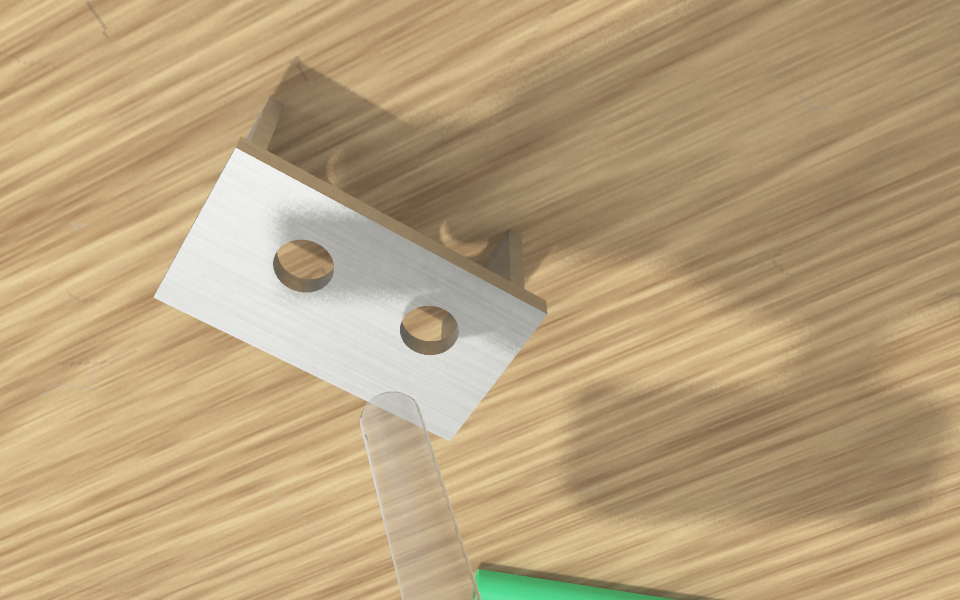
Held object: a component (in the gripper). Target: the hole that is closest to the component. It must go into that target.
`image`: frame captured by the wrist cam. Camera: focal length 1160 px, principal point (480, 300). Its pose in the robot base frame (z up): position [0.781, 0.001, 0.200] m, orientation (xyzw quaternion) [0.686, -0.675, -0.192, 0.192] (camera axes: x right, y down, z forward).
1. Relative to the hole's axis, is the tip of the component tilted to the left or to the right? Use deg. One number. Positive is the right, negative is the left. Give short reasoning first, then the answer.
Tip at (389, 414)
30 mm back along its center line: (425, 543)
If it were straight, that would be at (373, 552)
The difference has a component of 51.6 px to the right
At about 7.58 px/mm, that's 51.6 / 7.58 = 6.8 mm
Its tail end leans asin(6.8 / 30) = 13° that way, so its tip points to the left
Answer: -13

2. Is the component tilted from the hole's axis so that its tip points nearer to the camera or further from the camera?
Further

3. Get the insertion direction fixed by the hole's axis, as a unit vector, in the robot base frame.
[0.00, 0.00, -1.00]

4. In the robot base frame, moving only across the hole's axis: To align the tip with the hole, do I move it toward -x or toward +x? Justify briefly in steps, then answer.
Move to the right ≈ 5.1 mm, along [-0.09, -1.00, 0.00]
Move further from the camera ≈ 0.1 mm, along [-1.00, 0.09, 0.00]
x: 5.1 × -0.09 + 0.1 × -1.0 = -0.6 mm
Answer: -x
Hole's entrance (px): (429, 330)
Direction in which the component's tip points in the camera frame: [-0.23, -0.49, 0.84]
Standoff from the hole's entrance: 24.7 mm
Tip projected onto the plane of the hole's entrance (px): (399, 327)
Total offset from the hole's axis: 5.1 mm
